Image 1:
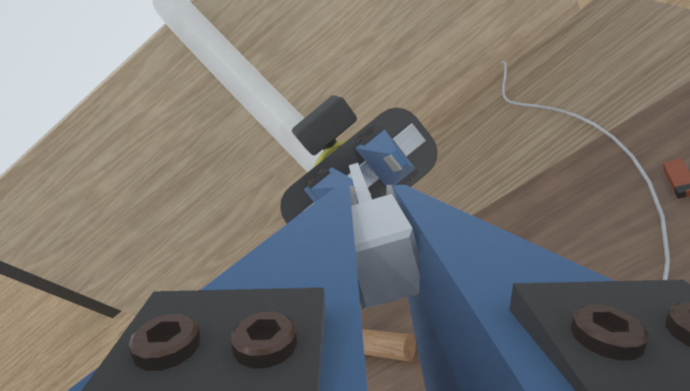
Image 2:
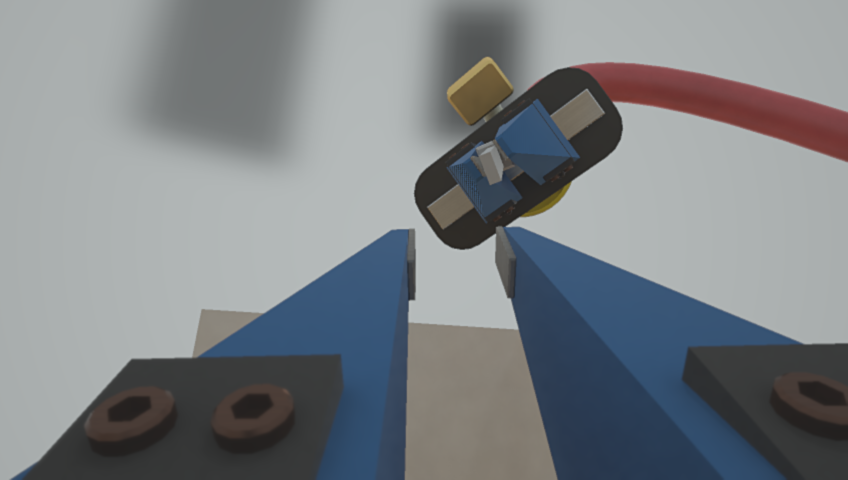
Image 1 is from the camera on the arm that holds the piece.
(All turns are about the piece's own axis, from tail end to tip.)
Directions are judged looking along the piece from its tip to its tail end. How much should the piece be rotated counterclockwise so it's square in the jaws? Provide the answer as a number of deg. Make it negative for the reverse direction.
15
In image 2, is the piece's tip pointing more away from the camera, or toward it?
Toward
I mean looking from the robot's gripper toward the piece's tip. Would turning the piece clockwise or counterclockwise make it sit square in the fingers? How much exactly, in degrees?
Clockwise, 15 deg
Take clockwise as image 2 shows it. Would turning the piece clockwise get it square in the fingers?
No
